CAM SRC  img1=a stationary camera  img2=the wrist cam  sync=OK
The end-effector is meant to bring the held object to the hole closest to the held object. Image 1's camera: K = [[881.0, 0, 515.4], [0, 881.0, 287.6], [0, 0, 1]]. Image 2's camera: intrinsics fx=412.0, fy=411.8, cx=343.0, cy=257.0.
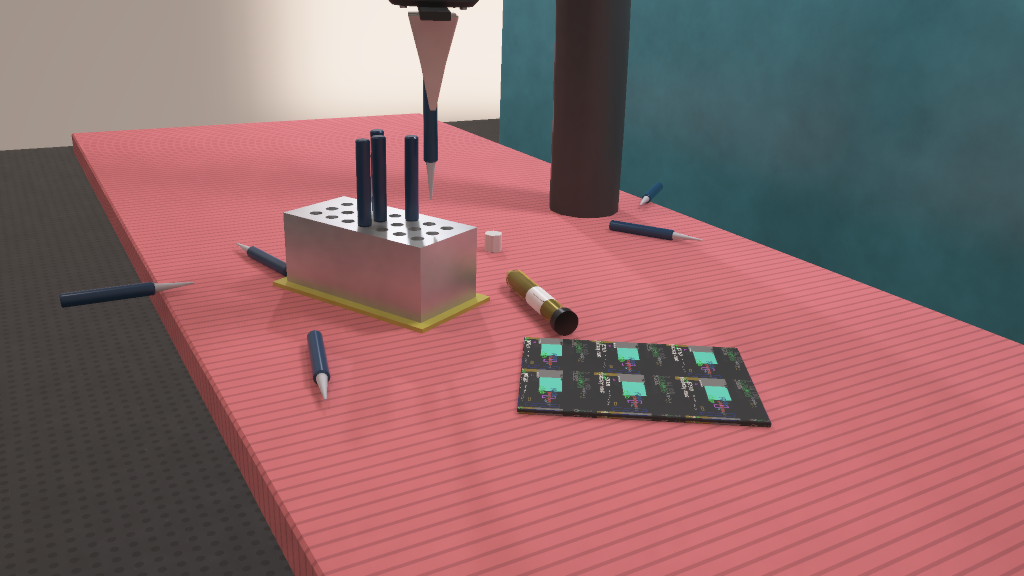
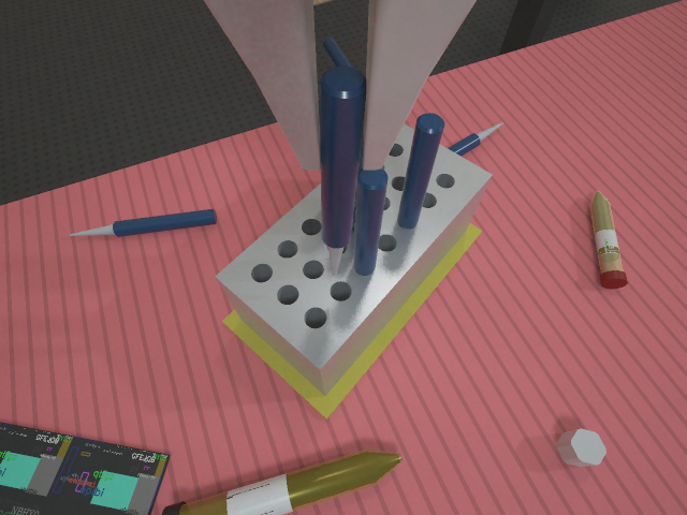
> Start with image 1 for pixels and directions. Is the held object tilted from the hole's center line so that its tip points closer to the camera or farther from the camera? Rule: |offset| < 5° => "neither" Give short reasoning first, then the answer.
If it were straight, the held object would be seen about 75° from end-on
It's seen about 77° from end-on
Its back end leans 77 - 75 = 2° farther from the camera, so its tip points closer to the camera
Answer: neither
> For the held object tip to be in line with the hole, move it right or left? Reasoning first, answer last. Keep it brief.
Tip at x=430, y=200, hole at x=429, y=223
Gap along the axis ≈ 19.2 mm
Pushed straight in, it lands at x=430, y=224
Its miss has a component of 1.7 px right
Scale that way ≈ 1.34 px/mm
Offset = 1.7 / 1.34 = 1.3 mm
Answer: left
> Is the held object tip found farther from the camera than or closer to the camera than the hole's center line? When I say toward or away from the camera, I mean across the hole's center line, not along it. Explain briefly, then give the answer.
Image 1: tip at x=430, y=200, hole at x=429, y=223
Image 2: tip at x=334, y=274, hole at x=340, y=291
Let g be the gap along the axis, d the offset away from image 1's camera, and s the offset to the right in image 1
s ≈ 1.3 mm
In image 1 it looks 17.7 mm out along the axis: 0.96 g + 0.28 d = 17.7
In image 2 it looks -2.4 mm across the axis (right is positive): 1.0 d - 0.05 s = -2.4
Solving: g = 19.1 mm, d = -2.3 mm
Answer: closer
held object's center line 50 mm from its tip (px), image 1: x=430, y=132
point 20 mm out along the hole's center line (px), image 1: x=429, y=198
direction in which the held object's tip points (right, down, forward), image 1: [-0.02, 0.95, 0.31]
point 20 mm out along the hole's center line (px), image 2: x=340, y=270
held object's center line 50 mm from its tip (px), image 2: x=338, y=199
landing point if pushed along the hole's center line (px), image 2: x=335, y=293
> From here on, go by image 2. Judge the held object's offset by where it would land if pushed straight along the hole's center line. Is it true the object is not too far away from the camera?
Yes
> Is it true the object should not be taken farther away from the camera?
No
